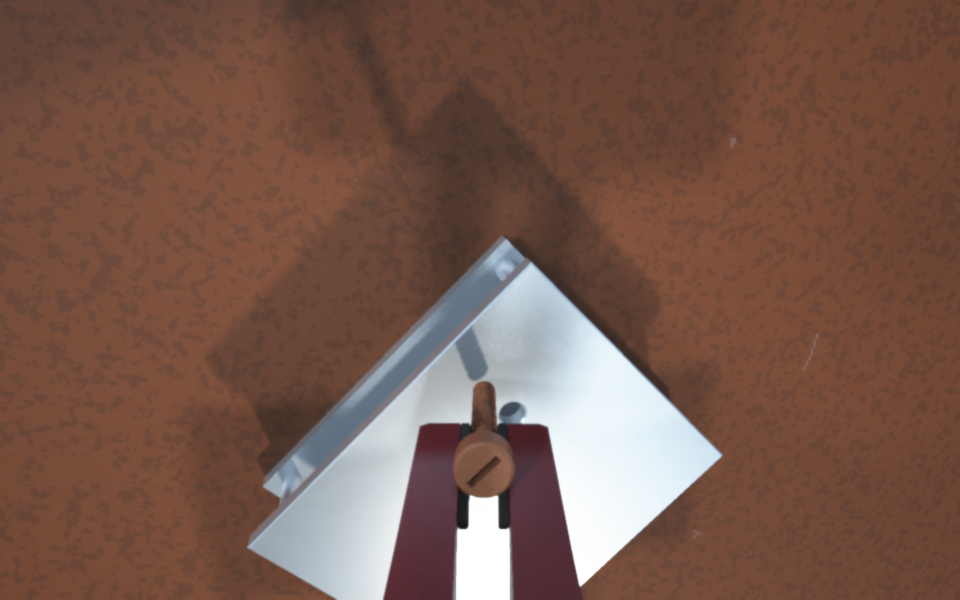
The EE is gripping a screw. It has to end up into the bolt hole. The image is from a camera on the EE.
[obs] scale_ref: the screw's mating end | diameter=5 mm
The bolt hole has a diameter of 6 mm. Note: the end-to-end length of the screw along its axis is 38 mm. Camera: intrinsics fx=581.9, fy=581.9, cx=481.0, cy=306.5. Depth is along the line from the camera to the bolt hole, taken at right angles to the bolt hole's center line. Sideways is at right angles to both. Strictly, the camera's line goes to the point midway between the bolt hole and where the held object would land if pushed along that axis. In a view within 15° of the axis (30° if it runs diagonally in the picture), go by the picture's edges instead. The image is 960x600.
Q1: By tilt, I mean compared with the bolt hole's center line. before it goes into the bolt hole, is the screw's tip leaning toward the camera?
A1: no
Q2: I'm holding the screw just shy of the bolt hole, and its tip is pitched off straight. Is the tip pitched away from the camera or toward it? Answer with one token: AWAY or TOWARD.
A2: AWAY
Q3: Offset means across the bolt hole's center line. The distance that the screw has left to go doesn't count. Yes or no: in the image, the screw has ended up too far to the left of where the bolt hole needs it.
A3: Yes
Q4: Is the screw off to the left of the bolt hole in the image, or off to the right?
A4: It's off to the left.
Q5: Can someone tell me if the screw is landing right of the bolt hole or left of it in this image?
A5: It's landing left of it.
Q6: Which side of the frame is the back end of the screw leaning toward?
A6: Left
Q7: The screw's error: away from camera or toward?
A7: Toward the camera.
